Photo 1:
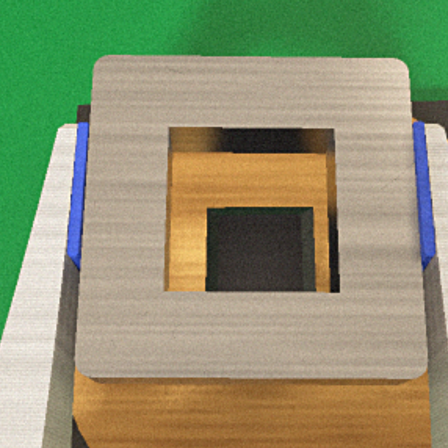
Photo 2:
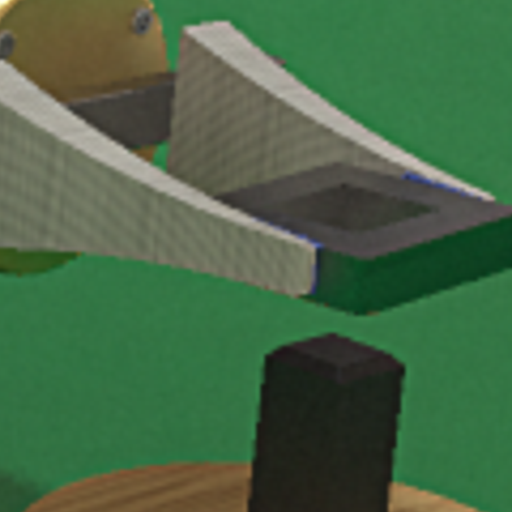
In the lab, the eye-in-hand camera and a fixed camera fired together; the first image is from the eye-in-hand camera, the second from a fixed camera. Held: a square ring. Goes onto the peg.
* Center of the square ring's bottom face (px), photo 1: (249, 227)
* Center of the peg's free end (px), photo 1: (260, 254)
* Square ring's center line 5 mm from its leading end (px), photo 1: (250, 217)
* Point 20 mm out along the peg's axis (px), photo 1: (258, 209)
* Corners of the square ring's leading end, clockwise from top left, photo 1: (104, 85), (393, 88), (411, 385), (86, 384)
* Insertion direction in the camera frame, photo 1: [0.03, 0.37, 0.93]
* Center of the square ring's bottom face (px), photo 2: (349, 264)
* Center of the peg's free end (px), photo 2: (336, 348)
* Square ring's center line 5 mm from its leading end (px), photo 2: (350, 234)
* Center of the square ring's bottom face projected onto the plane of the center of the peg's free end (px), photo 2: (340, 346)
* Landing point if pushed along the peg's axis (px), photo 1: (251, 256)
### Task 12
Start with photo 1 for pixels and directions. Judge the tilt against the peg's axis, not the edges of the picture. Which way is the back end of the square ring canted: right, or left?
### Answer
It's canted right.
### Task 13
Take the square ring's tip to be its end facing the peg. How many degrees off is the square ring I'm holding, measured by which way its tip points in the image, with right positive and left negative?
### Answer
-3°
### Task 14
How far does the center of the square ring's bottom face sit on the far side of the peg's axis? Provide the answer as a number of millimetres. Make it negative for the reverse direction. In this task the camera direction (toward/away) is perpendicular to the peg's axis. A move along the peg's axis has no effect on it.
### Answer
0
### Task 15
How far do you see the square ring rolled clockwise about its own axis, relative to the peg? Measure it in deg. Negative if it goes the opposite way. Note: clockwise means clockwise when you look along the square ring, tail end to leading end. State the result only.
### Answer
0
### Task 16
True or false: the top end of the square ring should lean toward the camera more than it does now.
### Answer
False
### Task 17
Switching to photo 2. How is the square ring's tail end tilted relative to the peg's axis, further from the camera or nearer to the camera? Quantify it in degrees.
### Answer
0°
